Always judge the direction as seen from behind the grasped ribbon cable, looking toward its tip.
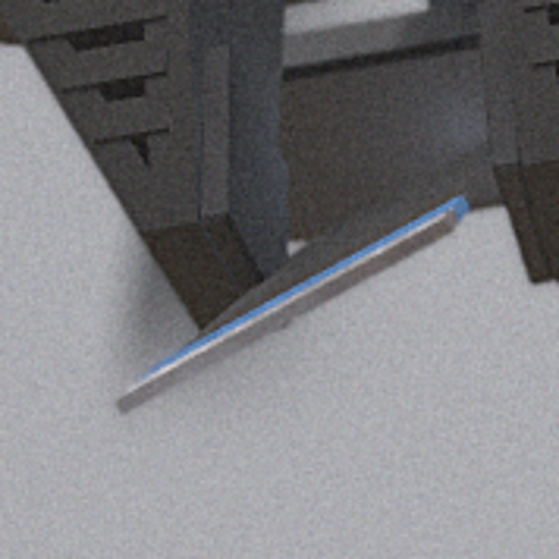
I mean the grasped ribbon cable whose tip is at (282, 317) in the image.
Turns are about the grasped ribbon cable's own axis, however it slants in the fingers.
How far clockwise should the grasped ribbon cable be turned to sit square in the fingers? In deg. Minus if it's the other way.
-19
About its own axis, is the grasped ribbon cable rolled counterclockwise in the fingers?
no
